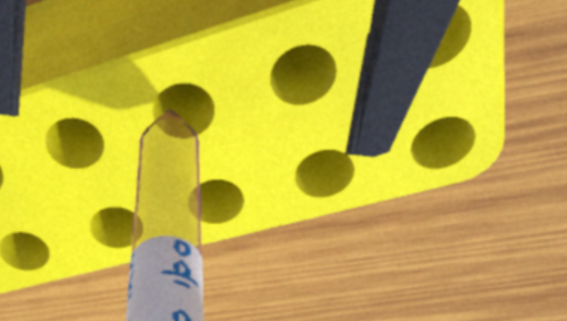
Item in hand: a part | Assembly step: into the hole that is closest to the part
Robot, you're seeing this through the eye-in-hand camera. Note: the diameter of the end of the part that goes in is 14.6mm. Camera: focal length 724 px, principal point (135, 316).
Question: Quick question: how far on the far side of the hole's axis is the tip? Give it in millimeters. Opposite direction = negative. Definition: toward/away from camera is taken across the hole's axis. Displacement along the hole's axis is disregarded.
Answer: -3
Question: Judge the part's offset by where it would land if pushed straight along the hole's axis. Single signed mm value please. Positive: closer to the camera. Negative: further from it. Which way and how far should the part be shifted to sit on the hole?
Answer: -3
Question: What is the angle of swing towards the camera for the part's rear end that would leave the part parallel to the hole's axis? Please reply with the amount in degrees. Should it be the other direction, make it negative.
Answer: 0
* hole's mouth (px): (183, 111)
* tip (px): (169, 116)
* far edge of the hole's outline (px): (183, 138)
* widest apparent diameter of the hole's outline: 63 px
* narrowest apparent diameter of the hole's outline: 55 px
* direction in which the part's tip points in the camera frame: [0.05, -0.73, 0.68]
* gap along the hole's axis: 7 mm
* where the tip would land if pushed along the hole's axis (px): (170, 102)
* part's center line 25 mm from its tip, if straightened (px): (168, 174)
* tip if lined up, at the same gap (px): (183, 125)
